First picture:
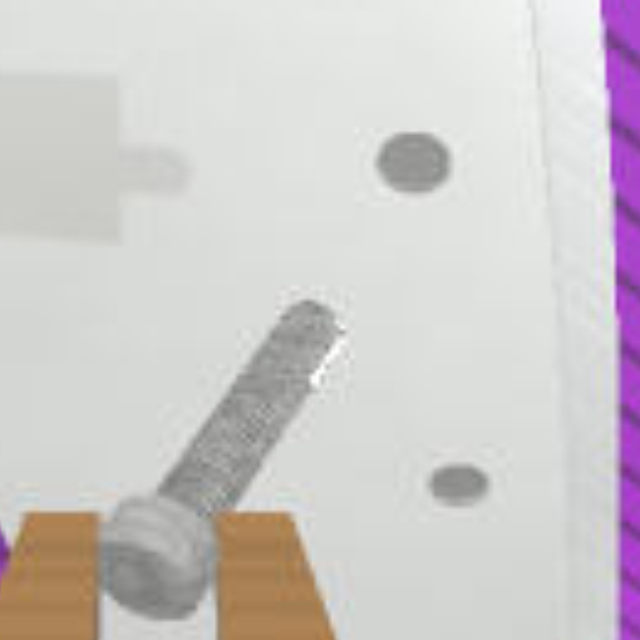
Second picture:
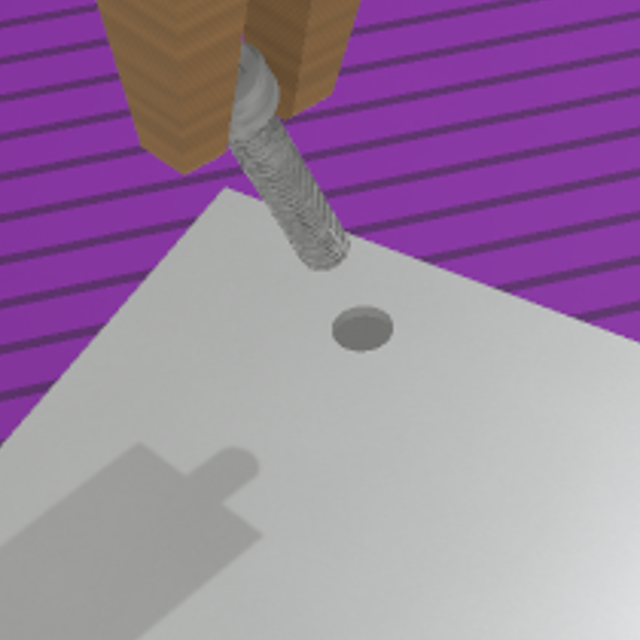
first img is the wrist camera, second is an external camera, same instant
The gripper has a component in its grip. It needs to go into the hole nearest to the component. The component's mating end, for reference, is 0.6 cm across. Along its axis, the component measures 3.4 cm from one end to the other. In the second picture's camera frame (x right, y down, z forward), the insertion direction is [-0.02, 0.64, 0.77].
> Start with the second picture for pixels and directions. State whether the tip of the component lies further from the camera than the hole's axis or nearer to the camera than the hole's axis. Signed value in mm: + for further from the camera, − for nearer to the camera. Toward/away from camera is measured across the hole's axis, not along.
-9
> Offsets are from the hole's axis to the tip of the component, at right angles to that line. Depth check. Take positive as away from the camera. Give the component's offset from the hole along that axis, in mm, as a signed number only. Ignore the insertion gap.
-9
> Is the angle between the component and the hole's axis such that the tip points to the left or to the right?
Right
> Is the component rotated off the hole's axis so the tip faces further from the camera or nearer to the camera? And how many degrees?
12° further
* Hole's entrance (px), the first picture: (414, 163)
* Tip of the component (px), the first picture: (314, 326)
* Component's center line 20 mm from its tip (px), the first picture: (221, 461)
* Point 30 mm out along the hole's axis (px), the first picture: (411, 346)
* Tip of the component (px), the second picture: (325, 249)
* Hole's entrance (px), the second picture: (362, 328)
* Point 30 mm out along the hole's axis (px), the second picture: (344, 146)
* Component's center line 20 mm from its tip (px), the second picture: (266, 153)
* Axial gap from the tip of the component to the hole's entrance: 23 mm
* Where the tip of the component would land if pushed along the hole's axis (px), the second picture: (340, 385)
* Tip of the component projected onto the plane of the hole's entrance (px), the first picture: (328, 191)
